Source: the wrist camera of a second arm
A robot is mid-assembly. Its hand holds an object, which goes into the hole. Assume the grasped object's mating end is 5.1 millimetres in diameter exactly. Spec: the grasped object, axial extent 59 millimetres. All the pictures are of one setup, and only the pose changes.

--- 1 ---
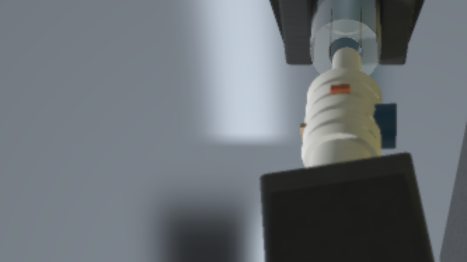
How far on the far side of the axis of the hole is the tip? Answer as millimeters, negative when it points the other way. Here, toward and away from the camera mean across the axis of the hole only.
0
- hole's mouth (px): (345, 53)
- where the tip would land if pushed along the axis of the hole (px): (347, 53)
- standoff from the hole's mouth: 2 mm

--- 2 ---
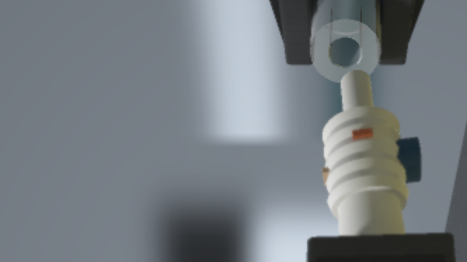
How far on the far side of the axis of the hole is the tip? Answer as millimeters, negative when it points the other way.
-1
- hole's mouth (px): (345, 53)
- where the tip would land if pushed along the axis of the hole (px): (355, 45)
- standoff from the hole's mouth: 9 mm

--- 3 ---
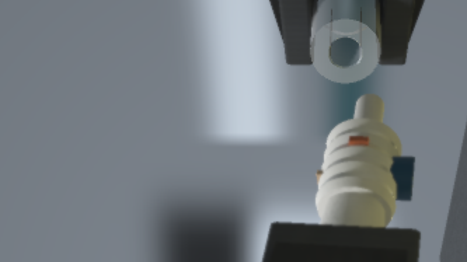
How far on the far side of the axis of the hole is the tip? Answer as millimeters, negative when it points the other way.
3
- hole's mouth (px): (345, 53)
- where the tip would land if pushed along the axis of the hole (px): (370, 68)
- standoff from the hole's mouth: 9 mm

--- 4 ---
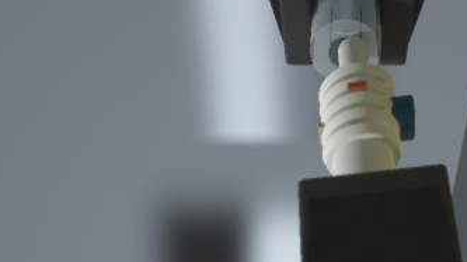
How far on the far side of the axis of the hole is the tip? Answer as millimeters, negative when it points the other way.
-2
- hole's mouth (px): (345, 53)
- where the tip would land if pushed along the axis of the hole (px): (352, 45)
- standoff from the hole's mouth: 1 mm

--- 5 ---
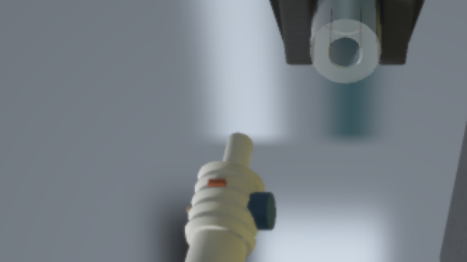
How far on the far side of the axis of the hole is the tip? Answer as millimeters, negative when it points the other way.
17
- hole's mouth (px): (345, 53)
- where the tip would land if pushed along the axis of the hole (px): (244, 111)
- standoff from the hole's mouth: 8 mm

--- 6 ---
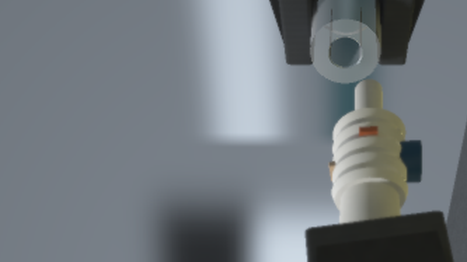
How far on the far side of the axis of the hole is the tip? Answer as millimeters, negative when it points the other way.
4
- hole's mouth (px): (345, 53)
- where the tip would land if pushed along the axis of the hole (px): (368, 73)
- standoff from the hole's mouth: 4 mm
